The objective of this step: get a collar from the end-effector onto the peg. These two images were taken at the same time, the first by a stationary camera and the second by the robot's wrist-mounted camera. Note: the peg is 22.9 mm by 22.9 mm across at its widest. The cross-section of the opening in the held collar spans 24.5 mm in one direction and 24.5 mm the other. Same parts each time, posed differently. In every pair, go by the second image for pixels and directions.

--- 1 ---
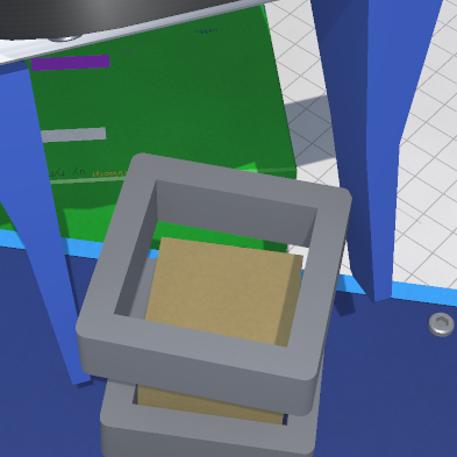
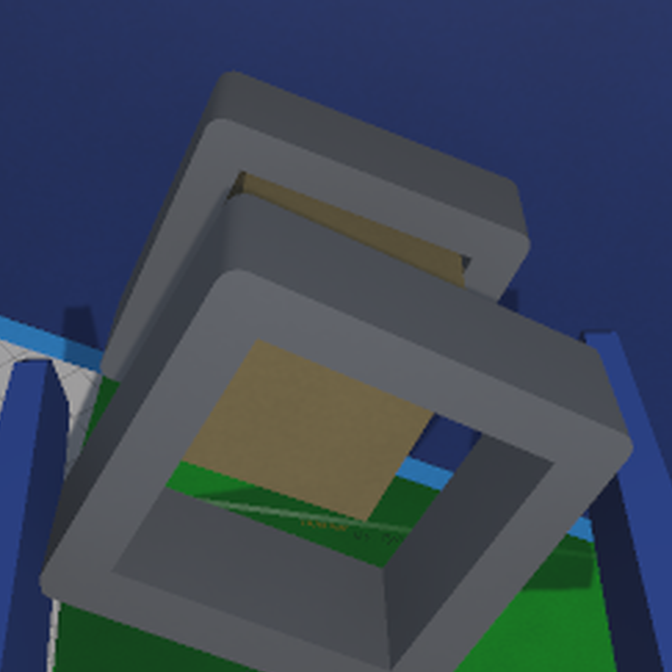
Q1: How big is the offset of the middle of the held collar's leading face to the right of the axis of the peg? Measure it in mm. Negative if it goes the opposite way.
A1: 2
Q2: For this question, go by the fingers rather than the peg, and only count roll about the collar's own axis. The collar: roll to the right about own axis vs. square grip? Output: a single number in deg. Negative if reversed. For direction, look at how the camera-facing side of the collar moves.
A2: 30
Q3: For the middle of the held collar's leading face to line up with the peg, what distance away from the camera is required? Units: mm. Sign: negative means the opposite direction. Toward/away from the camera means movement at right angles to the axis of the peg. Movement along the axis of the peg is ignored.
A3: 4
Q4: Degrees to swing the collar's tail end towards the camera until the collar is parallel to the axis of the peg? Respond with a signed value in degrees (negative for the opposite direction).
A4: -2
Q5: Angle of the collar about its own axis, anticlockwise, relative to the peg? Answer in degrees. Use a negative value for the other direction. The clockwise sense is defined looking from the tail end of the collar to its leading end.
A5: -5
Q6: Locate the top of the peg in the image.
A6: [302, 399]
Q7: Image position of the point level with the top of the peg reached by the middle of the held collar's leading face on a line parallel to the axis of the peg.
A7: [328, 363]

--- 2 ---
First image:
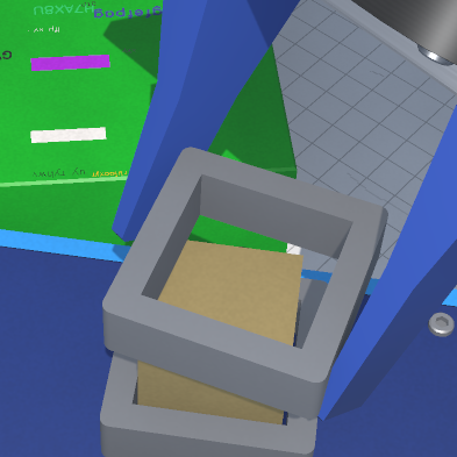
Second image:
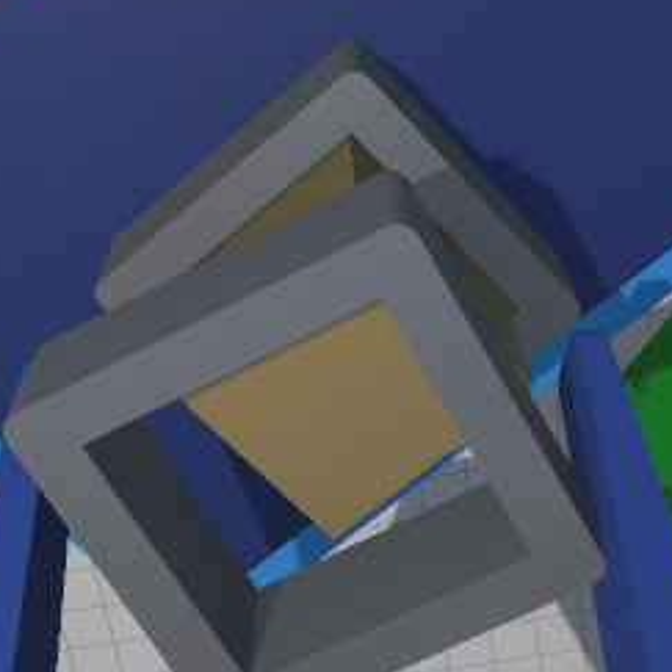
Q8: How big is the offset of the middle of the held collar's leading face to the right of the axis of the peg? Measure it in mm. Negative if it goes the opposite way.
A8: -3
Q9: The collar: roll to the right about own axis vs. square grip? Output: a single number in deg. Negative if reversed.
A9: -27
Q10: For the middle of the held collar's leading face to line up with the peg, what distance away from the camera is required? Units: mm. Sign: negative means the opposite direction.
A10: -2
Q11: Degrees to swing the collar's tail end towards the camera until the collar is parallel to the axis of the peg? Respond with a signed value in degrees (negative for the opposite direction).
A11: -1
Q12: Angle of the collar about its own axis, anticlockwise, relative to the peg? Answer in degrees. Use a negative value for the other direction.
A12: -13
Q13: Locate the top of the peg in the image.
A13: [344, 380]
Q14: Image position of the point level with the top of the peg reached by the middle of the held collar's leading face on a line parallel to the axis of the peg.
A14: [312, 401]

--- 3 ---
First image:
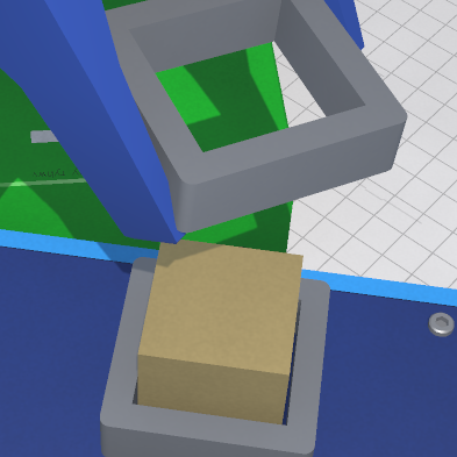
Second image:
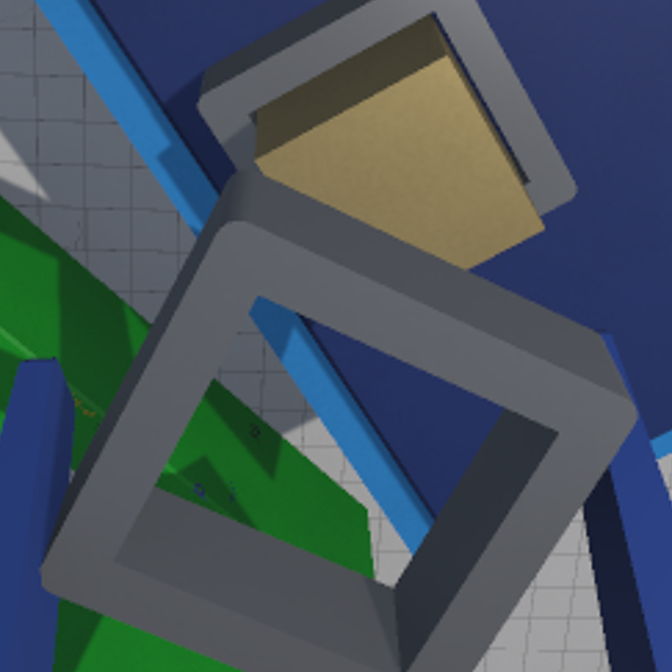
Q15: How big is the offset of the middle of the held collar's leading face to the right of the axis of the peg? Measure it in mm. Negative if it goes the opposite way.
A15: -10
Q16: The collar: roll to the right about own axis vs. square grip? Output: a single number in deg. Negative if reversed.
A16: 29
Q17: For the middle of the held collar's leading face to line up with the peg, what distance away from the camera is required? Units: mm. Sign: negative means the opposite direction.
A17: -5
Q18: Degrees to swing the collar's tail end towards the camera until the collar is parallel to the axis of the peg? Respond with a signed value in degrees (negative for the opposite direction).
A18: -3
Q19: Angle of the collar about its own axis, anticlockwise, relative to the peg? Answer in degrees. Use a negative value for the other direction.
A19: 33
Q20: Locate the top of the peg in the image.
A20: [402, 195]
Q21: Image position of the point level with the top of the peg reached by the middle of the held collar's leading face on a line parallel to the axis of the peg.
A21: [319, 247]

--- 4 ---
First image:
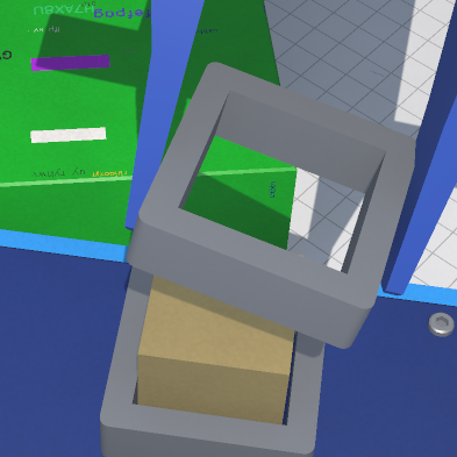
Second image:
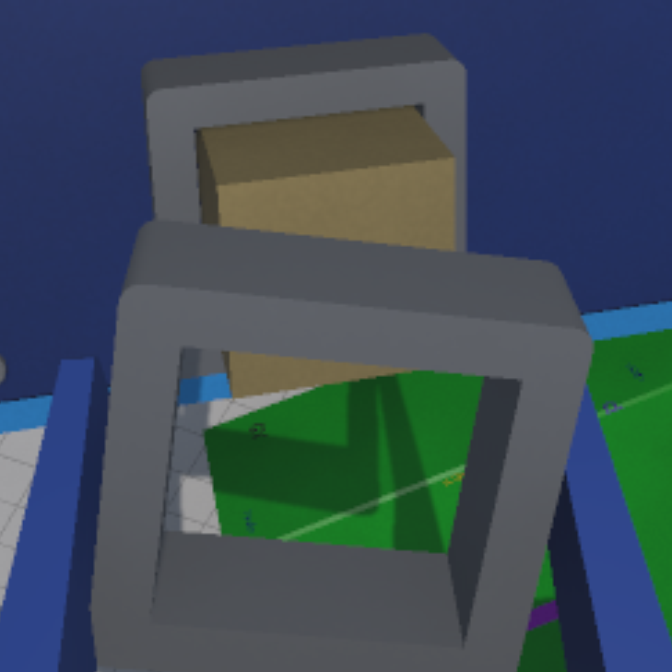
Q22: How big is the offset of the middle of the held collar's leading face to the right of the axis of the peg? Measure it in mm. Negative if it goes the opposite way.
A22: -6
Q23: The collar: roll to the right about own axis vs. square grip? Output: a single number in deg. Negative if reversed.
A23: 10
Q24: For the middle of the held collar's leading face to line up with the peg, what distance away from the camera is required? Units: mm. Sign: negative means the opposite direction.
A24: -1
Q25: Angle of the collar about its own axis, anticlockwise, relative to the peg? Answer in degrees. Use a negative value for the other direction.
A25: -10
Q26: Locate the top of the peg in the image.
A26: [342, 279]
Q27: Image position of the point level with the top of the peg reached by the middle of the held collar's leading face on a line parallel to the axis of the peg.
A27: [288, 313]
